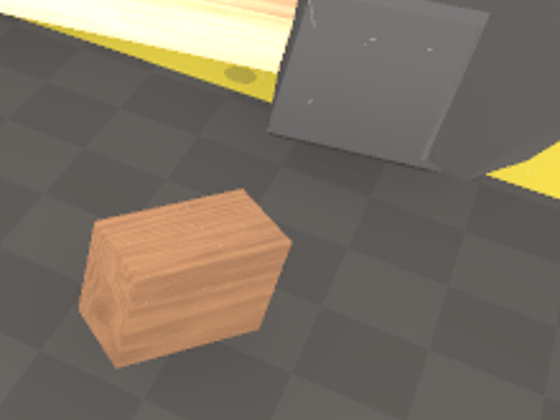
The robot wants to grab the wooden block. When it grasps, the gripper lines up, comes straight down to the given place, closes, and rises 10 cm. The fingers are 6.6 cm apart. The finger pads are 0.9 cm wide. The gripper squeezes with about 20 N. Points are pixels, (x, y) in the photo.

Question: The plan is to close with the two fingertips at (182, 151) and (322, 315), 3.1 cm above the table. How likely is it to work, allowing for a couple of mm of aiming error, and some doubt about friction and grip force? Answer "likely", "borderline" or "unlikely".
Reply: borderline
